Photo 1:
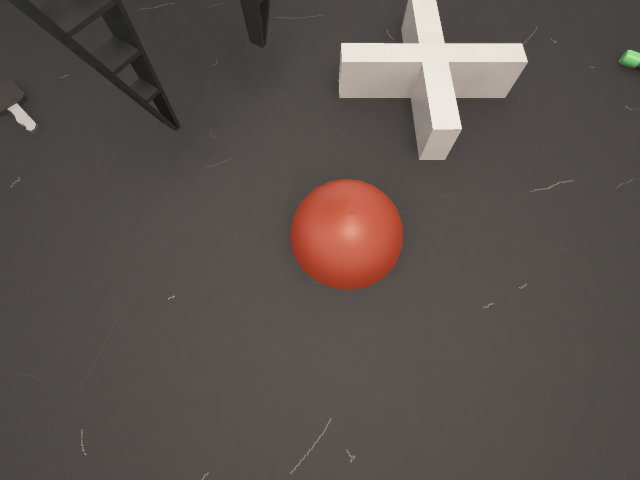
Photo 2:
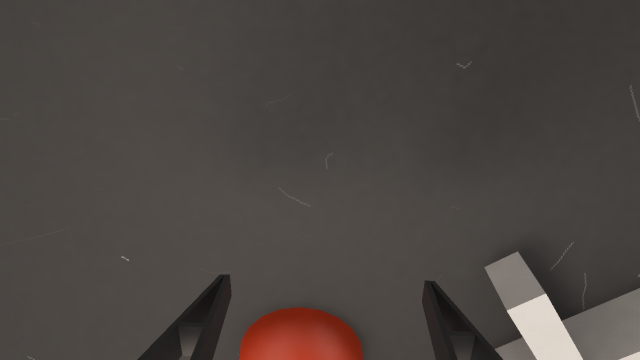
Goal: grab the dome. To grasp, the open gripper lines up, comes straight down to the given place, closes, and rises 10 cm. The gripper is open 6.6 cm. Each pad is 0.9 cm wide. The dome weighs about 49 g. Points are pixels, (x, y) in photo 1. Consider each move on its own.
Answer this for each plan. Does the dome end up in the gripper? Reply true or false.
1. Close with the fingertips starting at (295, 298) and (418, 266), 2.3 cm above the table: false
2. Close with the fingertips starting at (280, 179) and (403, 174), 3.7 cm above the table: false
